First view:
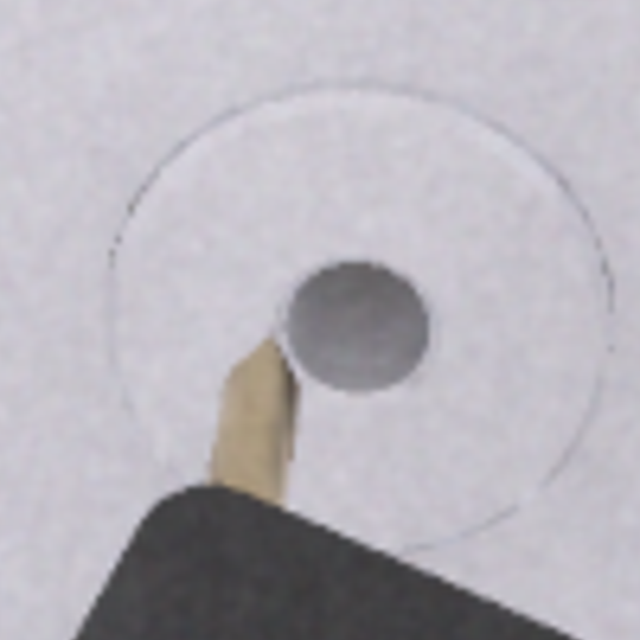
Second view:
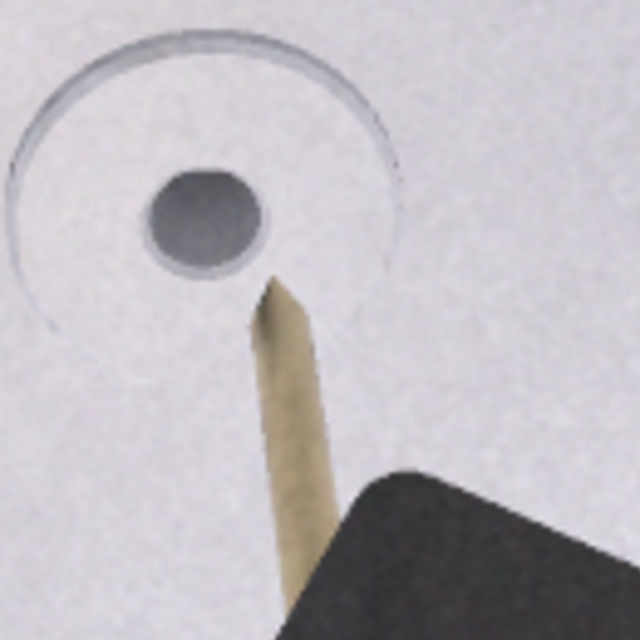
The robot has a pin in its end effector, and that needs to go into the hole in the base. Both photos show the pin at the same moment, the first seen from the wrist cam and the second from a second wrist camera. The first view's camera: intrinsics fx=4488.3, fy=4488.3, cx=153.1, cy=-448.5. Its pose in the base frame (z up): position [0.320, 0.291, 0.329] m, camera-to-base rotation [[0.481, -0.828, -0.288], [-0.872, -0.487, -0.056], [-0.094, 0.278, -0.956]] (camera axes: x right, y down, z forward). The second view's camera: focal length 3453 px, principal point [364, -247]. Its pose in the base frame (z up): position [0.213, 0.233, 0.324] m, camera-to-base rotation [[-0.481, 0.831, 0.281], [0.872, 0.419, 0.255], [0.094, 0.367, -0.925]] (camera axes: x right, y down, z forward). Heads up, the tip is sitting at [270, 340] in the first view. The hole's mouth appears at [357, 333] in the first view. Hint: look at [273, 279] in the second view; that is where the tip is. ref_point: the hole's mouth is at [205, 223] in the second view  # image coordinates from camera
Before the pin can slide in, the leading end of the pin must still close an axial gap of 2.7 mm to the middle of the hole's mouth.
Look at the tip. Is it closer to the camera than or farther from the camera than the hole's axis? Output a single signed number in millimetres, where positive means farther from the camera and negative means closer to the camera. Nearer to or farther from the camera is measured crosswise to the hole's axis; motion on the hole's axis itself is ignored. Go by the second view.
1.2

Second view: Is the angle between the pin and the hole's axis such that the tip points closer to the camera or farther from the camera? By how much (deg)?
0°
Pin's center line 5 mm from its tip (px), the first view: [257, 422]
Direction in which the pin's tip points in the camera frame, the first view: [0.09, -0.28, 0.96]
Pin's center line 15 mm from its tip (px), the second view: [306, 514]
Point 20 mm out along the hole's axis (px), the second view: [237, 534]
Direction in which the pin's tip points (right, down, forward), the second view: [-0.09, -0.37, 0.93]
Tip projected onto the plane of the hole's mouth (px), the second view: [268, 243]
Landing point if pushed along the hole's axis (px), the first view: [276, 299]
